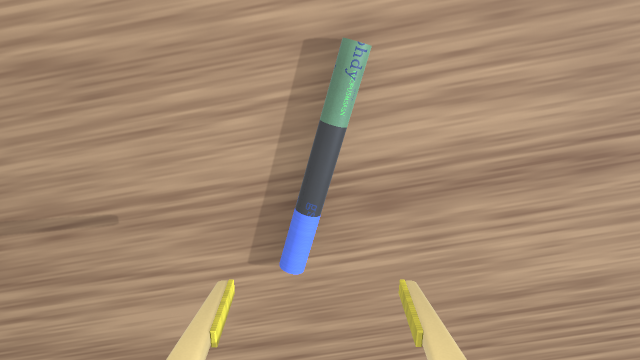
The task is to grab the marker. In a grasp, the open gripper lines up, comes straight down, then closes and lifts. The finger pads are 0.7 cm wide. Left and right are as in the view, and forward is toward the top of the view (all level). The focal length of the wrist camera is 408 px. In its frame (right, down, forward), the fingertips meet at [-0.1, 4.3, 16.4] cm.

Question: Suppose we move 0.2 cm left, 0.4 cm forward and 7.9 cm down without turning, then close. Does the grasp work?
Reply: No.

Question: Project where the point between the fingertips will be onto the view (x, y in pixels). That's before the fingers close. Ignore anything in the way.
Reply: [314, 202]

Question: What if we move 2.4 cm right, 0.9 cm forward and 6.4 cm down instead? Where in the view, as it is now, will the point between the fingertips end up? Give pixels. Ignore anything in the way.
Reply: [361, 204]

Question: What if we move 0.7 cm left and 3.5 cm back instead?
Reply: [300, 356]
